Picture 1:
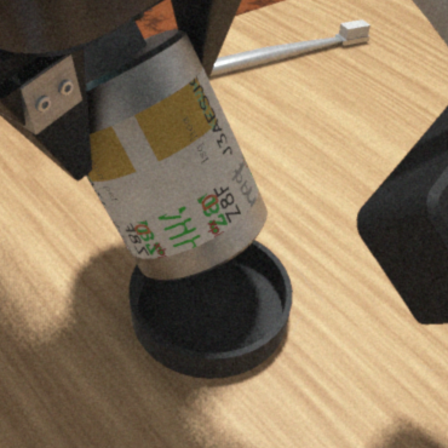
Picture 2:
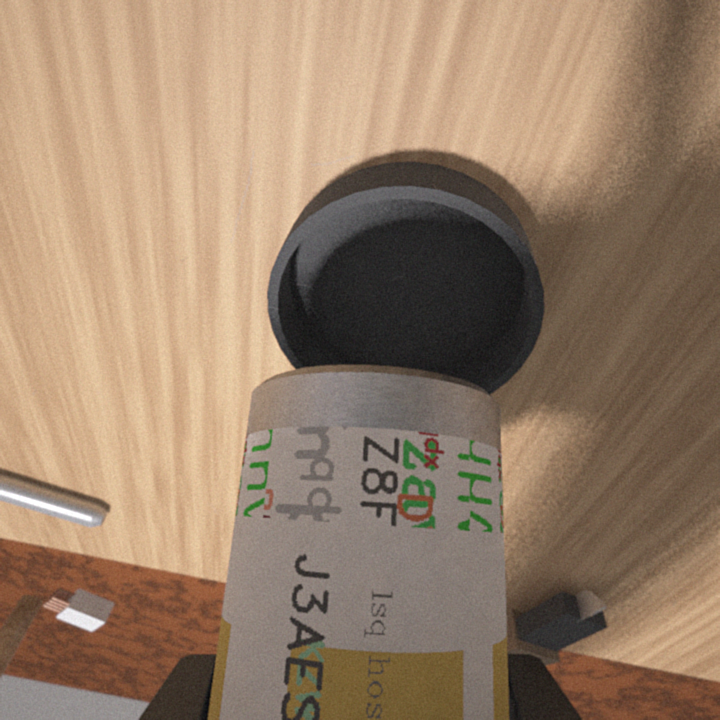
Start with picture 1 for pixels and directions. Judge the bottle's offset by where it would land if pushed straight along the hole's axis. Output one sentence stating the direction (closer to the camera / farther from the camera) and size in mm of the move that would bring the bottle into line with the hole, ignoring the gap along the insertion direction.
Move it 8.8 mm closer to the camera.
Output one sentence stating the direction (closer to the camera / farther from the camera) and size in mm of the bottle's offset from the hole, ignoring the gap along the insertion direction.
The bottle is 8.8 mm farther from the camera.
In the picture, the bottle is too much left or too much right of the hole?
Too much left
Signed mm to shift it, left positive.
-3.8 mm
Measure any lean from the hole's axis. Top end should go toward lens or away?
toward
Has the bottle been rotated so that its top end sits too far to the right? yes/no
no
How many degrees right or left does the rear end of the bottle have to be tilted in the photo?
26° right.
